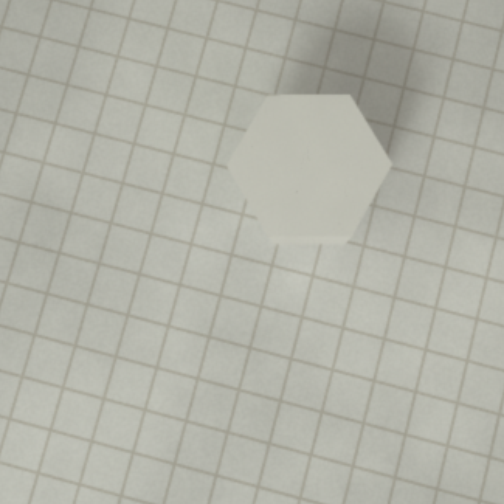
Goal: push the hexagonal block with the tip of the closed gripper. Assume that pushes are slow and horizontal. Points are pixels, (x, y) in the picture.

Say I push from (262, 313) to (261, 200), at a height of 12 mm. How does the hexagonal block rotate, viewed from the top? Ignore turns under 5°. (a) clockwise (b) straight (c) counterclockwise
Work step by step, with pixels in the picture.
In the picture, it goes mostly up.
The center of mass is at (309, 174).
The push's line passes left of the center of mass.
Pushing up, left of the center of mass, turns it clockwise.
Answer: a
